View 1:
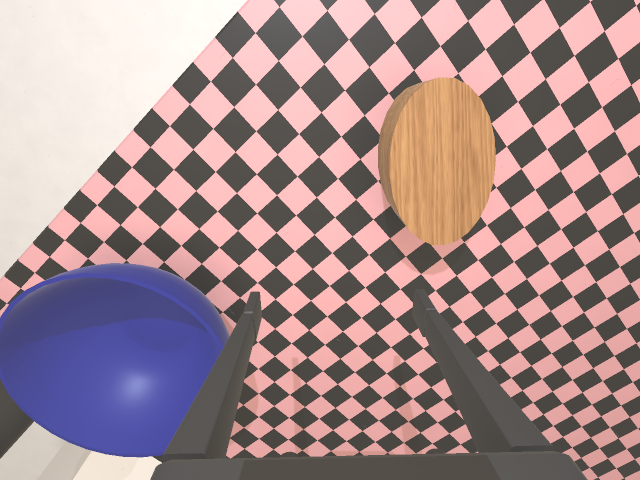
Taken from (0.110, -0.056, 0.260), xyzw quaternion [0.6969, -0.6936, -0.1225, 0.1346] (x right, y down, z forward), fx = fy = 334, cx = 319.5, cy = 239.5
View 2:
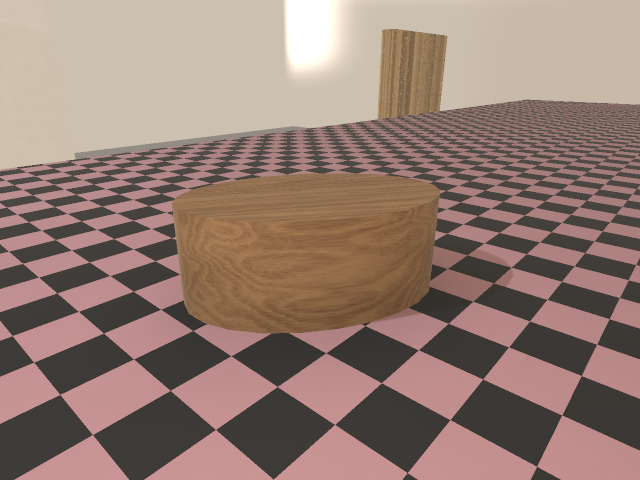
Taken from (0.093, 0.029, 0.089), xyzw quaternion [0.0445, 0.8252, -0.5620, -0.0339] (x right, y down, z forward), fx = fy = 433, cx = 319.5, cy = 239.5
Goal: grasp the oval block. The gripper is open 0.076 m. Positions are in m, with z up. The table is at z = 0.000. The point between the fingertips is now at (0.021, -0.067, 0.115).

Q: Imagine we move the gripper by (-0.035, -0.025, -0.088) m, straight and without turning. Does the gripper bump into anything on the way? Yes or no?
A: No

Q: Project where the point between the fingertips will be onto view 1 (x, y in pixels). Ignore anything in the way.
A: (361, 281)

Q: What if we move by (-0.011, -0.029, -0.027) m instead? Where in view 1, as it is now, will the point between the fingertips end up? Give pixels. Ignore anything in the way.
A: (383, 295)

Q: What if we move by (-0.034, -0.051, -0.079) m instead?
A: (396, 286)
